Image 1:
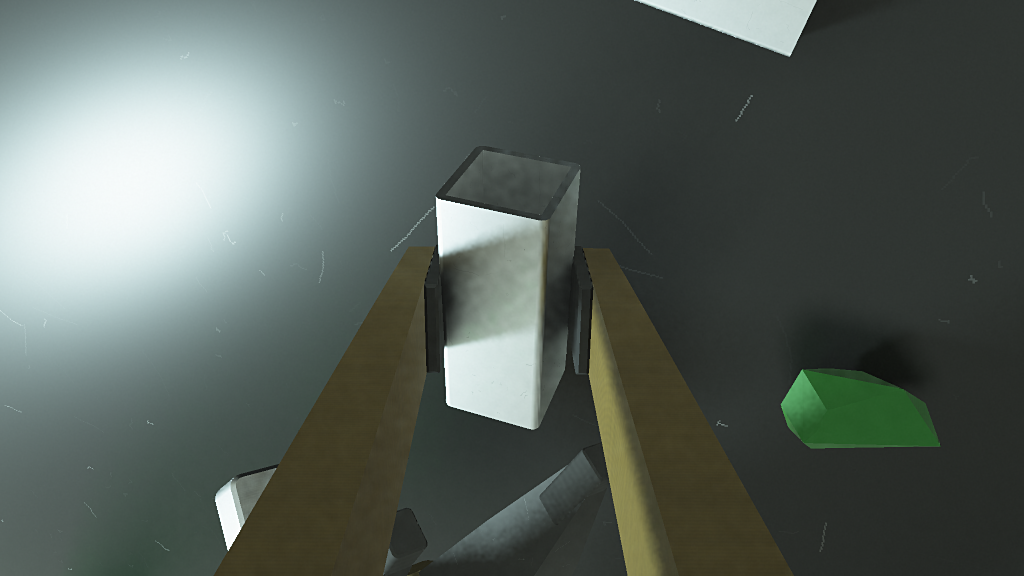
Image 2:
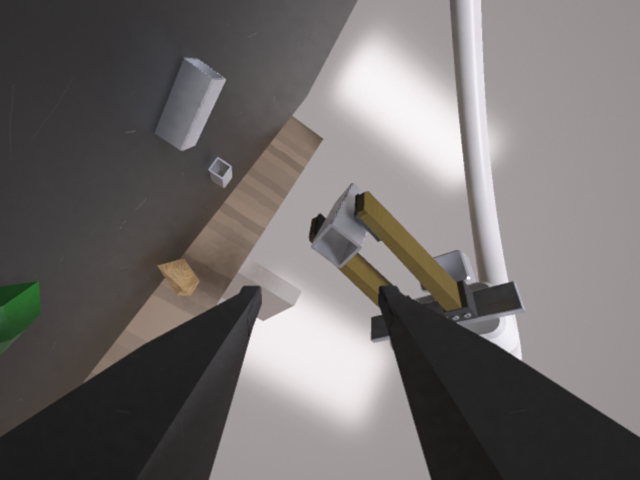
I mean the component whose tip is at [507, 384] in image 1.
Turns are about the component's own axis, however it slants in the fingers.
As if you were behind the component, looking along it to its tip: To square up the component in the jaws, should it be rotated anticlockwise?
Yes
